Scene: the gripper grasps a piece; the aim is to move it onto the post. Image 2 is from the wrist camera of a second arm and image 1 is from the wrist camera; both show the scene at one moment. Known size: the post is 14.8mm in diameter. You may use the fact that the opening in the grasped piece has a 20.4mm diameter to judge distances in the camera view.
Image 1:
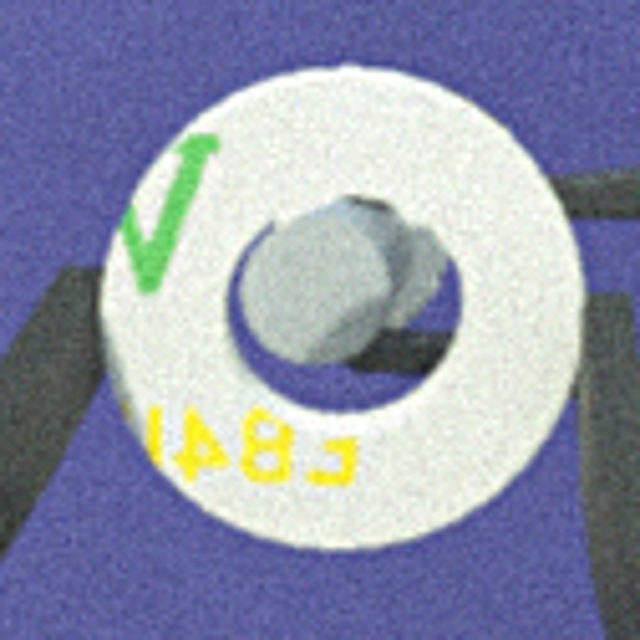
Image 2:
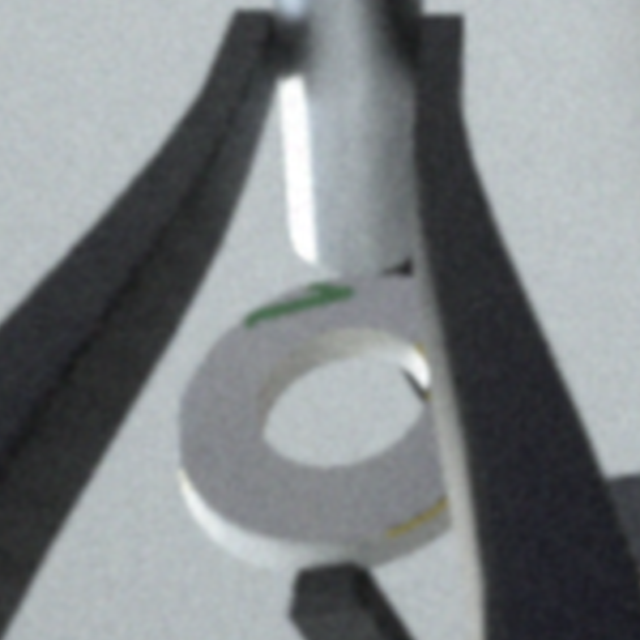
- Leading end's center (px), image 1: (345, 300)
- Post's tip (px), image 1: (315, 290)
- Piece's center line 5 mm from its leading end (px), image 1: (345, 316)
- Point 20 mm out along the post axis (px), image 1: (287, 316)
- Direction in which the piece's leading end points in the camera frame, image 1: [-0.09, -0.12, 0.99]
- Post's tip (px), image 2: (359, 222)
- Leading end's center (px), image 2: (342, 393)
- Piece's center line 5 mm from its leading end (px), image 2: (348, 423)
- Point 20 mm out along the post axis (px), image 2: (365, 337)
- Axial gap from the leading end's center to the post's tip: 23.4 mm
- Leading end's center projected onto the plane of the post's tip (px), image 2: (333, 259)
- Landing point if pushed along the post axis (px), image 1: (369, 272)
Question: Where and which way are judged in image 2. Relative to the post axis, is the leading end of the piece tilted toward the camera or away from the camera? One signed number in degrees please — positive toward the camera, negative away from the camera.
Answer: -8
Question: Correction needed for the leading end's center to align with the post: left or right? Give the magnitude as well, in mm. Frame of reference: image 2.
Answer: 3.1 mm right
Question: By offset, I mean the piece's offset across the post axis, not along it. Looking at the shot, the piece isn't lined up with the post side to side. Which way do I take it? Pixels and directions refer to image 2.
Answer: Right
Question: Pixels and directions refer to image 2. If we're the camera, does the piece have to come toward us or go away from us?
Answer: away from us
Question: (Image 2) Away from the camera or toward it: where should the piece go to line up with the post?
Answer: Away from it
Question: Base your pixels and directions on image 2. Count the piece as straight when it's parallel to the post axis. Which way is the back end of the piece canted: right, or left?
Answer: It's canted right.
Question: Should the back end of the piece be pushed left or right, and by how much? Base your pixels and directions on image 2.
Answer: Left, 6°
